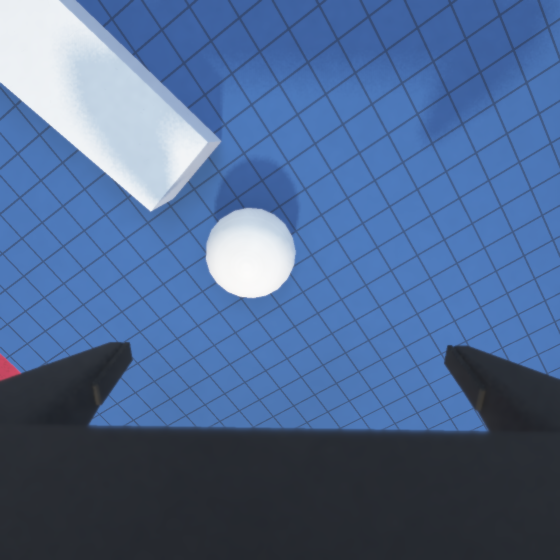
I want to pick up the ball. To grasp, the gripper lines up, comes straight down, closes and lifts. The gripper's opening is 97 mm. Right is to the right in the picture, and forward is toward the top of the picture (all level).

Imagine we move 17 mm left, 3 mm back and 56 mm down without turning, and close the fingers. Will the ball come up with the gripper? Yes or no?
No

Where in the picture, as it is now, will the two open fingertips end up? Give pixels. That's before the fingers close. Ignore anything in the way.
[143, 290] and [358, 291]

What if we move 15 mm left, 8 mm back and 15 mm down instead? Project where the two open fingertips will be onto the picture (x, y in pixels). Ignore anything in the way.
[110, 347] and [382, 349]

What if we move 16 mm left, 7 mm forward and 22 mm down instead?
[108, 301] and [378, 303]
